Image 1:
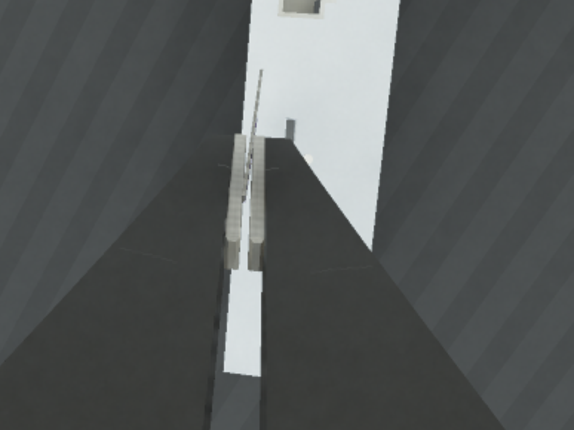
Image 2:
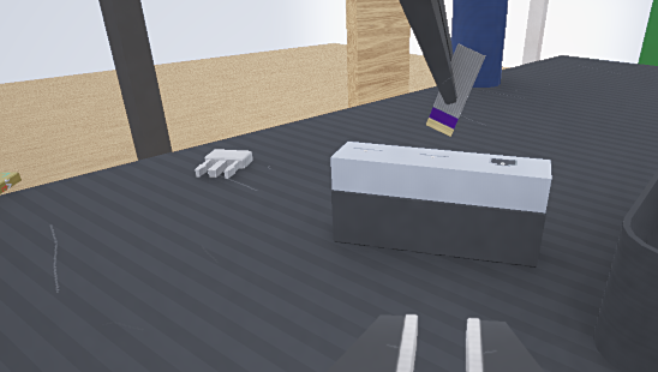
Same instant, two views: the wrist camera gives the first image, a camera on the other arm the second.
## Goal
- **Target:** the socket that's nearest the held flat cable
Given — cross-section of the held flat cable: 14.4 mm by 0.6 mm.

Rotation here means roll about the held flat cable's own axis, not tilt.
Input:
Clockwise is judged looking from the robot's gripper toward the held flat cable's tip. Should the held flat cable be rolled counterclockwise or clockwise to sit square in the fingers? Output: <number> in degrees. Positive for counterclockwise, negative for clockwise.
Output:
+5.2

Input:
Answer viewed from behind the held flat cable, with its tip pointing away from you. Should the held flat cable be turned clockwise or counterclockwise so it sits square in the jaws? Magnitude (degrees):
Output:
counterclockwise, 5.2°
